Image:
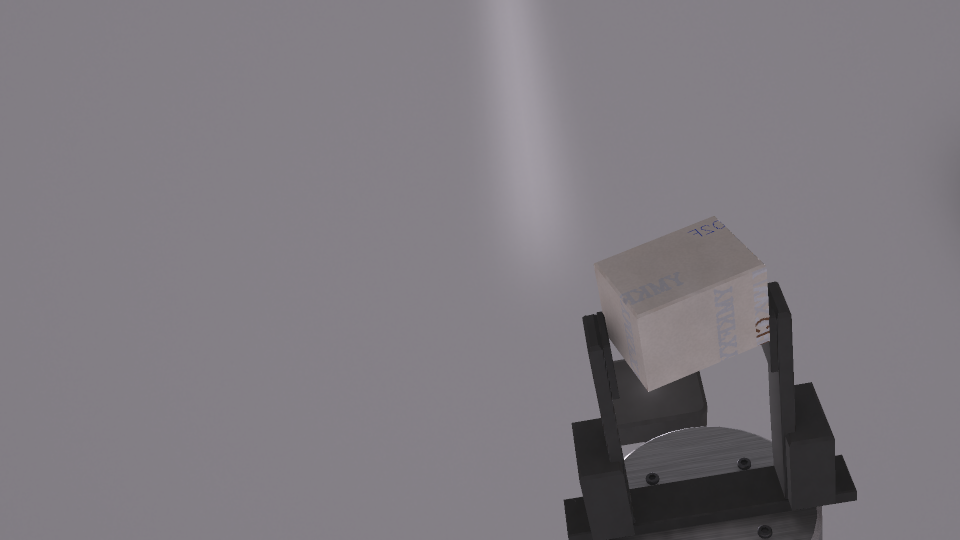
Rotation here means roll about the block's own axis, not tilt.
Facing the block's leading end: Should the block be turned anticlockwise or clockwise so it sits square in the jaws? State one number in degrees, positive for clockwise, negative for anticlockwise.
18

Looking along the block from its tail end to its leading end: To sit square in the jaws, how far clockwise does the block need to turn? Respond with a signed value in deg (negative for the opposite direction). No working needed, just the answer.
-18

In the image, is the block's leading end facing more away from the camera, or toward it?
toward

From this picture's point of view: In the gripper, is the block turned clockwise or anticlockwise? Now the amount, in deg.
anticlockwise, 18°
